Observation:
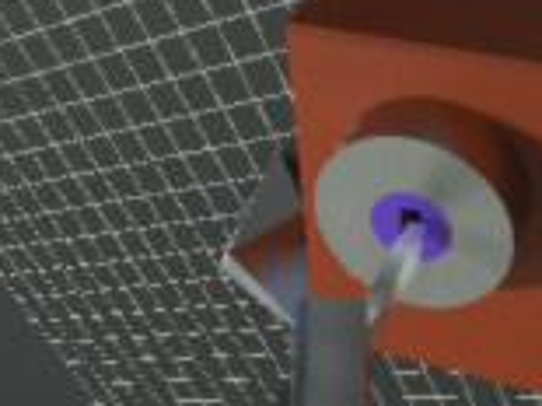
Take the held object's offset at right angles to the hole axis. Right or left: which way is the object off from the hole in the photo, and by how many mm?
Right, 1.0 mm

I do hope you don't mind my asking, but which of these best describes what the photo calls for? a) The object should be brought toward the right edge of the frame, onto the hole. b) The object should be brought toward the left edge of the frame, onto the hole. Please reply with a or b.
b

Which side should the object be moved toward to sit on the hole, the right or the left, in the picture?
left

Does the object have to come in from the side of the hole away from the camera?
No

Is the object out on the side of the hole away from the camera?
No

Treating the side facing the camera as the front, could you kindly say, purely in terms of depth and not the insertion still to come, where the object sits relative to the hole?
In front of it
